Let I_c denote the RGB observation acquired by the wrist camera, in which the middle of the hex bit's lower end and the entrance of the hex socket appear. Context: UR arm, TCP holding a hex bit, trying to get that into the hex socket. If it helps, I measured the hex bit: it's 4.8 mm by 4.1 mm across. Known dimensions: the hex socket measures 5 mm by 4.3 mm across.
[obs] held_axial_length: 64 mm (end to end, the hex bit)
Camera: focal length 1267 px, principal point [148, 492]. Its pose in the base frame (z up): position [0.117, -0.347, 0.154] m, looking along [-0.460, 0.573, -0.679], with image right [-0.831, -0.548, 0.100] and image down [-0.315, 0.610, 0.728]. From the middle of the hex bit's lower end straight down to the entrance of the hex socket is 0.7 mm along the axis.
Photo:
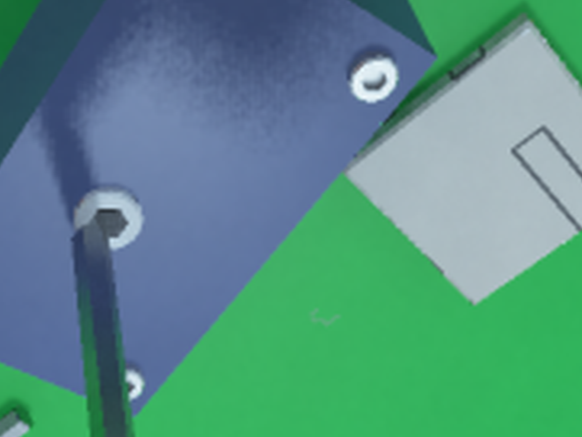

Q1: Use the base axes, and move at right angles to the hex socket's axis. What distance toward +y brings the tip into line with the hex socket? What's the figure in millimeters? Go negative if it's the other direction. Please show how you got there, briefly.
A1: Move to the right ≈ 2.5 mm, along [-0.79, -0.61, 0.00]
Move further from the camera ≈ -1.3 mm, along [-0.61, 0.79, 0.00]
y: 2.5 × -0.61 + -1.3 × 0.79 = -2.6 mm
=> -2.6
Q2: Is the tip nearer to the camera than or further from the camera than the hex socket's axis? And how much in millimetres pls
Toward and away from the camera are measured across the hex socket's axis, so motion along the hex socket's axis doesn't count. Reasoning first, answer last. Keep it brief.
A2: Tip at [90, 237], hex socket at [108, 223]
Gap along the axis ≈ 0.7 mm
Pushed straight in, it lands at [89, 234]
Its miss has a component of 8.8 px further from the camera
Scale that way ≈ 6.71 px/mm
Offset = 8.8 / 6.71 = 1.3 mm
=> 1.3 mm further
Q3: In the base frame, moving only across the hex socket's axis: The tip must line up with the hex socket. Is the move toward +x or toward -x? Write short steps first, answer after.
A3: Move to the right ≈ 2.5 mm, along [-0.79, -0.61, 0.00]
Move further from the camera ≈ -1.3 mm, along [-0.61, 0.79, 0.00]
x: 2.5 × -0.79 + -1.3 × -0.61 = -1.2 mm
=> -x
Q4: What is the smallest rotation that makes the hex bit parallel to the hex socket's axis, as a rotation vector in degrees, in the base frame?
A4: [0, 0, 0]
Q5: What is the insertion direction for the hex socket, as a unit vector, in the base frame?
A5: [0.00, 0.00, -1.00]
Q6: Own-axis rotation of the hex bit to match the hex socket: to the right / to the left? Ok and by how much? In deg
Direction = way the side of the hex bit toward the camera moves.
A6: 4° left
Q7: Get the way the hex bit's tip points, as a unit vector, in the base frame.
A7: [0.00, 0.00, -1.00]
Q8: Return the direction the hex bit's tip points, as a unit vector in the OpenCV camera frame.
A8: [-0.10, -0.73, 0.68]
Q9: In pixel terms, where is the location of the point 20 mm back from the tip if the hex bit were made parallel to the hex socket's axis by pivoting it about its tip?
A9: [102, 342]
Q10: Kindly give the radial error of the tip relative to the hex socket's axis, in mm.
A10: 2.8
